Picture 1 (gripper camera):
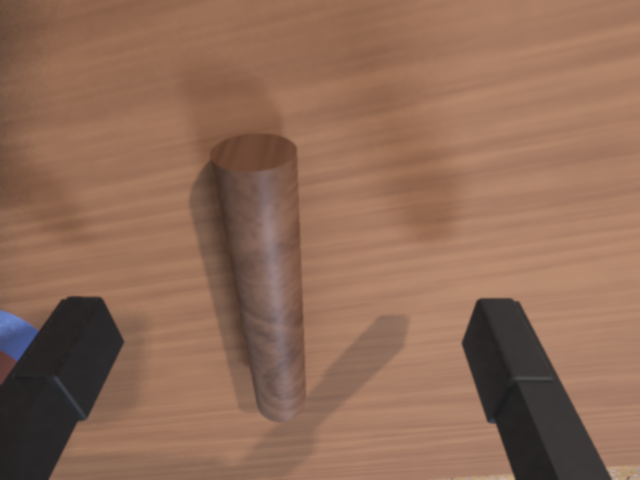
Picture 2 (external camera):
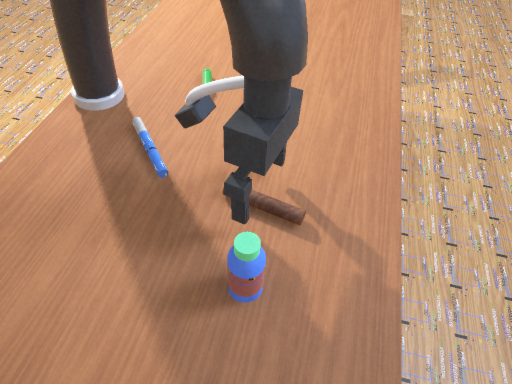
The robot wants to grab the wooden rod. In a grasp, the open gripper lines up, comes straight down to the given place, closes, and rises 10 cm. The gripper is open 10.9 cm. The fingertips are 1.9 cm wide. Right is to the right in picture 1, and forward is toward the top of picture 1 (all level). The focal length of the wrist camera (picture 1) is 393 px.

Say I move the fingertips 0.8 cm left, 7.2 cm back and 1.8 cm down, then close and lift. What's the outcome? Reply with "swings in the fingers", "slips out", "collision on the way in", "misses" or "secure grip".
secure grip

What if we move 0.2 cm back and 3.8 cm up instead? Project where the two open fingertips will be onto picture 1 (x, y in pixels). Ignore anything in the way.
[50, 451] and [512, 454]

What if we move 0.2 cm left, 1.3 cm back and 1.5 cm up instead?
[101, 387] and [463, 389]

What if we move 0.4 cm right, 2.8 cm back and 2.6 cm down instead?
[173, 316] and [442, 317]
